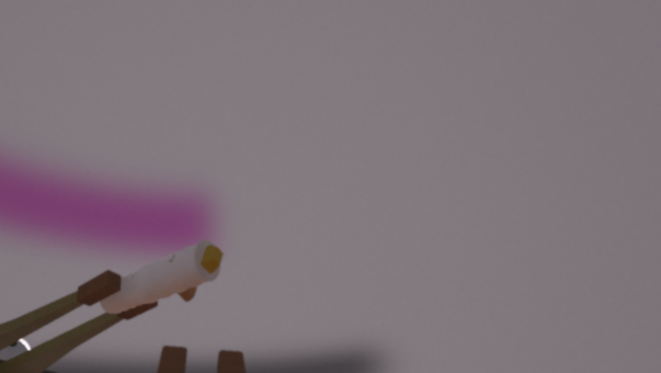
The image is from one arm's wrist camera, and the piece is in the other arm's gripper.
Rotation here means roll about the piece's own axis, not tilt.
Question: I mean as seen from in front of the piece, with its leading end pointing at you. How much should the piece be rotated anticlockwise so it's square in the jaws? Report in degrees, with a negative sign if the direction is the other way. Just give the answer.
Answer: 20
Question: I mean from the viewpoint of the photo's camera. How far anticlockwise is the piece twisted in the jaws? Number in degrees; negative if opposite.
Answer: -20
